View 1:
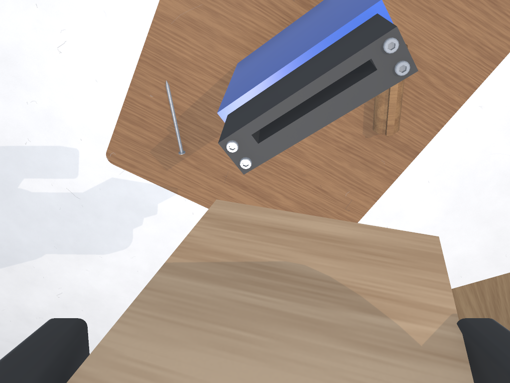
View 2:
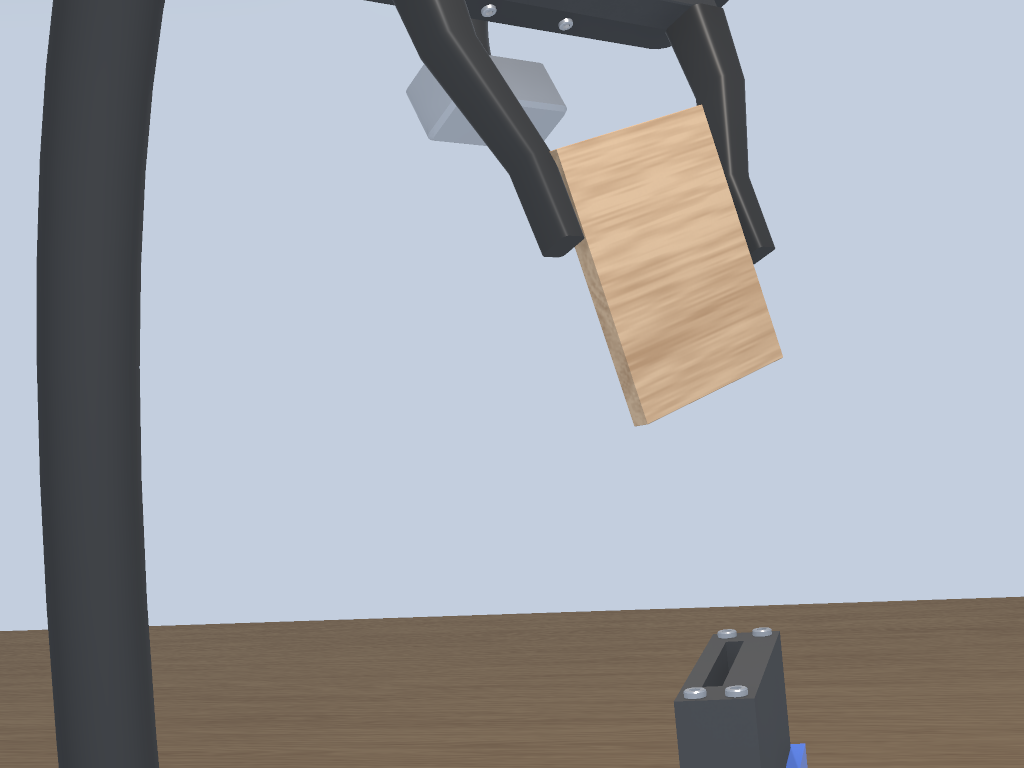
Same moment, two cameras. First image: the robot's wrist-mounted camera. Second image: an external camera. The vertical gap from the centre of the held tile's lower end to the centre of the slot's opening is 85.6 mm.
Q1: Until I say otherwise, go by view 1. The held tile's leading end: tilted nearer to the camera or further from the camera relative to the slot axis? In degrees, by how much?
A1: 8° further

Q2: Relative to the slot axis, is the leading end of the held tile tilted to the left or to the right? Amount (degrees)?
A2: 12° right

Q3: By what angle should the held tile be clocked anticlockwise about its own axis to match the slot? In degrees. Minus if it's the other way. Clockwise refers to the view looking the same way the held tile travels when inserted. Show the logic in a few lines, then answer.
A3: Across its leading end, its midline runs from (216, 206) to (436, 244)
Matched to the slot, that would run from (235, 258) to (428, 179)
So it's rolled about 36° clockwise
Answer: +36

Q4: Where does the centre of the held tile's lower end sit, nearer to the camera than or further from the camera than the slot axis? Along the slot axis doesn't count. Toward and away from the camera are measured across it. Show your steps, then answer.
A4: View 1: leading end at (318, 224), slot at (310, 104)
View 2: leading end at (711, 390), slot at (724, 662)
Let g be the gap along the axis, d the offset away from view 1's camera, and s the offset to the right in view 1
s ≈ -3.7 mm
In view 1 it looks 35.6 mm out along the axis: 0.34 g + 0.94 d + 0.03 s = 35.6
In view 2 it looks 82.5 mm out along the axis: 0.98 g - 0.1 d + 0.17 s = 82.5
Solving: g = 85.5 mm, d = 7.0 mm
Answer: further
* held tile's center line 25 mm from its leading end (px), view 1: (304, 276)
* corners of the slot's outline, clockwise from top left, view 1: (251, 134), (371, 58), (377, 69), (258, 143)
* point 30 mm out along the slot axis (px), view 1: (315, 128)
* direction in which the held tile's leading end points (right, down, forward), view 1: [0.29, -0.44, 0.85]
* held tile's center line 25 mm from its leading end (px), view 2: (686, 314)
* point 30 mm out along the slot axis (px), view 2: (715, 567)
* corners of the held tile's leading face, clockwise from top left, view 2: (634, 426), (769, 360), (783, 357), (647, 424)
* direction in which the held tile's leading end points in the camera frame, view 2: [0.32, 0.94, 0.10]
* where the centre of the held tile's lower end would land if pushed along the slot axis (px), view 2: (737, 665)
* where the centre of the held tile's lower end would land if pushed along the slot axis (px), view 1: (305, 118)
